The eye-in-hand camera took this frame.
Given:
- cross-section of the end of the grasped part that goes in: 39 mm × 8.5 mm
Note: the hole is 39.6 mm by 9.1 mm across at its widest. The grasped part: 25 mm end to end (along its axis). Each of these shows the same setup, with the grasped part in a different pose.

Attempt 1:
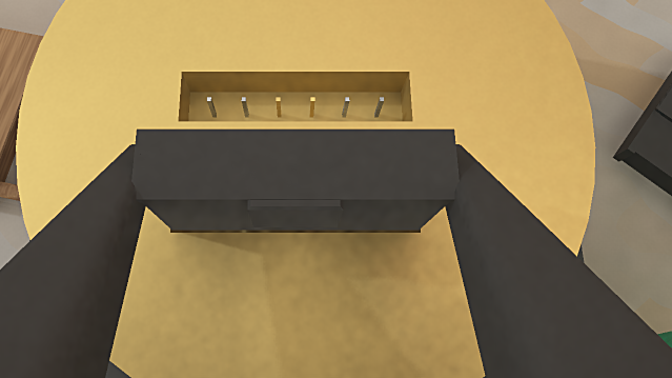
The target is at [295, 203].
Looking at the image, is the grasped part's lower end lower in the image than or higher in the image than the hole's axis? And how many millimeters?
0.0 mm

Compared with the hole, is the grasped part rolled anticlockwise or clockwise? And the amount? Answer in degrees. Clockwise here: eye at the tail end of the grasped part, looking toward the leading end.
0°

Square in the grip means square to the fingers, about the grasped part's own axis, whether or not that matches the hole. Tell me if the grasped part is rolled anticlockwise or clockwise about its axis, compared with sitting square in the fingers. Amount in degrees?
0°
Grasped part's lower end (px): [295, 203]

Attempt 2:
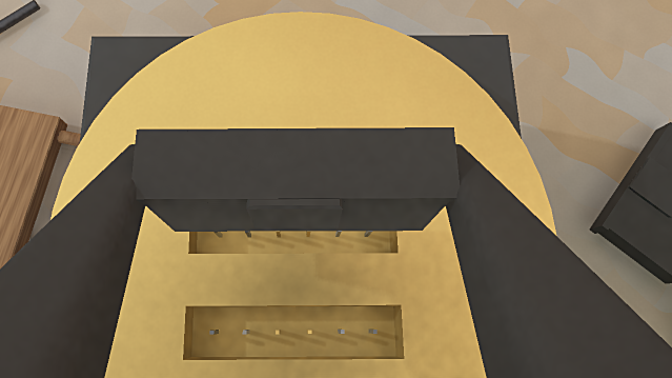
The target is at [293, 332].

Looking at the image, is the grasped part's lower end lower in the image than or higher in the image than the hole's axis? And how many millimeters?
Higher, 19.4 mm

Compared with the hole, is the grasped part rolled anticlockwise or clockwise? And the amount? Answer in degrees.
0°

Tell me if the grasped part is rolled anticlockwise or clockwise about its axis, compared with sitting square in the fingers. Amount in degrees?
0°
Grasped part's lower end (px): [297, 204]

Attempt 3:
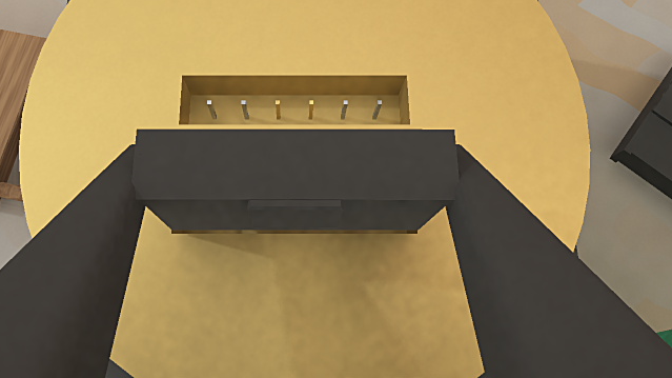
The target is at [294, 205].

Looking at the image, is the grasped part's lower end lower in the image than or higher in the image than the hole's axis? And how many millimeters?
0.0 mm

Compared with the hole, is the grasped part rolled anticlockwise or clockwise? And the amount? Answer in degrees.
0°

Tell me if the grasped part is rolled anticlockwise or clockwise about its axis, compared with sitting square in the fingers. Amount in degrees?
0°
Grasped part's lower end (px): [295, 203]
